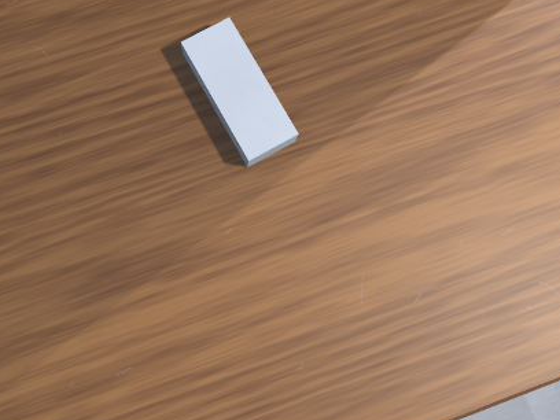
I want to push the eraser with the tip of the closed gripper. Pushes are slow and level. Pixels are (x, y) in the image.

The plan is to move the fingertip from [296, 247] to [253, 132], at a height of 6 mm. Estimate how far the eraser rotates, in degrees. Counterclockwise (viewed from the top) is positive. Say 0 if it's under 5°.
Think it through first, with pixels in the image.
In the image, it goes mostly up.
The center of mass is at [238, 92].
The push's line passes through the center of mass.
Pushing up, through the center of mass, slides it with almost no turn.
Answer: 0
